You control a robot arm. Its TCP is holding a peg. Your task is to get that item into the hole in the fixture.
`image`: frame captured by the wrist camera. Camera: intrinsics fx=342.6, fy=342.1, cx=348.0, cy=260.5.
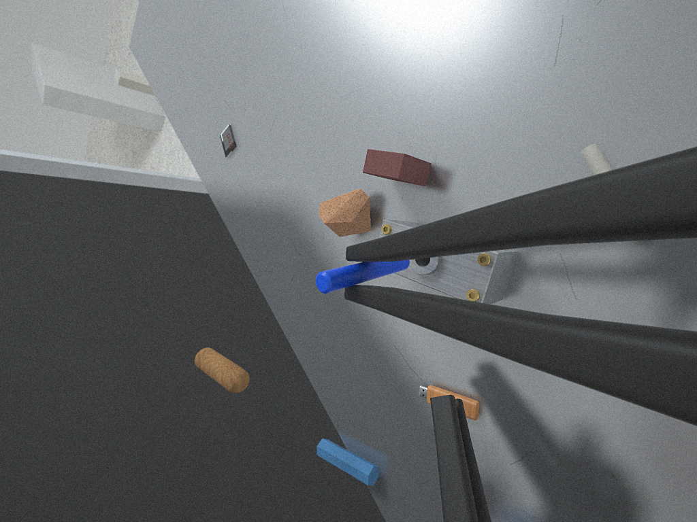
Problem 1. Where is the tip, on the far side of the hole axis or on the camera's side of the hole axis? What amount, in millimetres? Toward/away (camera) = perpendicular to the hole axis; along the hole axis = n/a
Far side, 4.0 mm
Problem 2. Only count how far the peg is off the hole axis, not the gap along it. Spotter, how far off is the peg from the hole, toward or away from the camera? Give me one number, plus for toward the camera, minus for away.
-4.0 mm
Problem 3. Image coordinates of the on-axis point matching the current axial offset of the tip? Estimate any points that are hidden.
(409, 259)
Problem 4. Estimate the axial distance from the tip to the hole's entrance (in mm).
14.7 mm
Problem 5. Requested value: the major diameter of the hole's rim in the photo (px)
17 px
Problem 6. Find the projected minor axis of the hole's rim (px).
15 px
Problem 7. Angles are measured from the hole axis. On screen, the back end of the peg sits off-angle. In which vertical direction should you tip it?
Up
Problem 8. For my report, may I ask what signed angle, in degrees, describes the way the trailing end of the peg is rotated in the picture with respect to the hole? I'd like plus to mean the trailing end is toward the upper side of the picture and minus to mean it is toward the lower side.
-6°
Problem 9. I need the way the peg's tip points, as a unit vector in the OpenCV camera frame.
[0.66, -0.14, 0.74]
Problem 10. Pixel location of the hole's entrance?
(422, 258)
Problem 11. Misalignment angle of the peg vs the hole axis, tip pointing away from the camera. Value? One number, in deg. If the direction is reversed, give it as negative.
-1
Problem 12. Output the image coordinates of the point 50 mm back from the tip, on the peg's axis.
(344, 277)
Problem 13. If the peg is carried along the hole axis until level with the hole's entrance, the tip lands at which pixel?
(416, 260)
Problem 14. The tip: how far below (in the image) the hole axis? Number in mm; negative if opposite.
0.9
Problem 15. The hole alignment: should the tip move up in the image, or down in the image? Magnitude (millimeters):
Up, 0.9 mm
